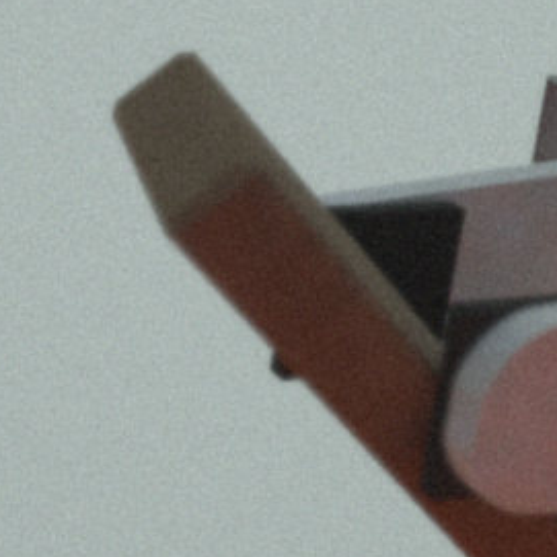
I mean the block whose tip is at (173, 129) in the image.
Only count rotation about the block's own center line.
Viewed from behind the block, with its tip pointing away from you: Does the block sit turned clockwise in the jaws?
no

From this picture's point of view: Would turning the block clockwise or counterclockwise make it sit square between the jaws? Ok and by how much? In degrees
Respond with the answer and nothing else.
counterclockwise, 16 deg

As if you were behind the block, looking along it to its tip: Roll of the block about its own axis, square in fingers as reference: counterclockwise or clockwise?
counterclockwise
